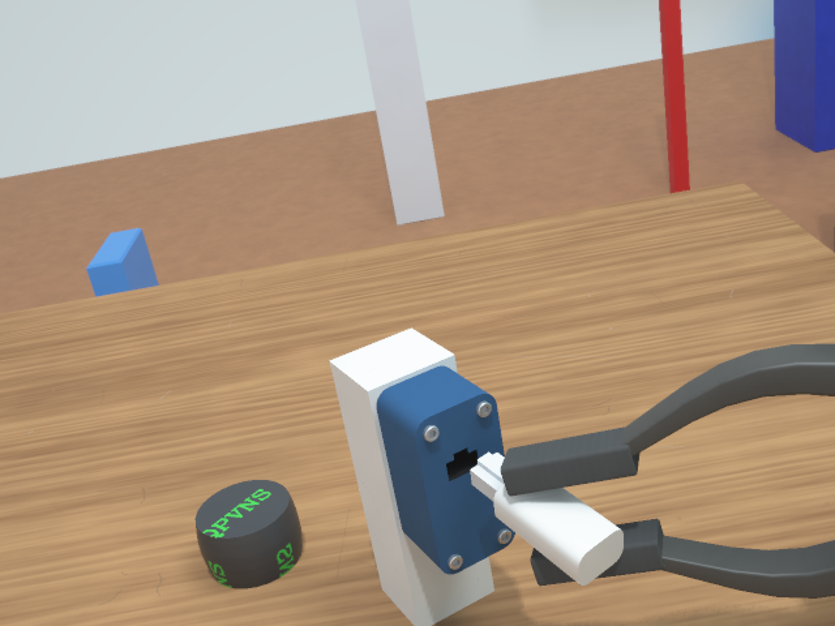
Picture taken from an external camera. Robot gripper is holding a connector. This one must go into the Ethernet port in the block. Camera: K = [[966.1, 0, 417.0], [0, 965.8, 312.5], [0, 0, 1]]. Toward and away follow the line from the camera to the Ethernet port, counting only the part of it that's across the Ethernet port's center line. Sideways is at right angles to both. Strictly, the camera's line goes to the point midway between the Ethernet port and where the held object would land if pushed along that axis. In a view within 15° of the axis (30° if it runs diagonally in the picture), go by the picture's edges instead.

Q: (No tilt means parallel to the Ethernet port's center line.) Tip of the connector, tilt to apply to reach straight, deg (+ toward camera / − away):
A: -11°

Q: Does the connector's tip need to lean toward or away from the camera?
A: It needs to lean away from the camera.

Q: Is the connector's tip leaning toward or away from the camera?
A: It's leaning toward the camera.

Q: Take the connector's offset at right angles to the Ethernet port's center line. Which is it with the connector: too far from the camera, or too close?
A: Too far from the camera, 1 mm.

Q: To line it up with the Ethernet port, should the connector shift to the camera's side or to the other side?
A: the camera's side

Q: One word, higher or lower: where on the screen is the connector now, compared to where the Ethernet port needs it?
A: higher
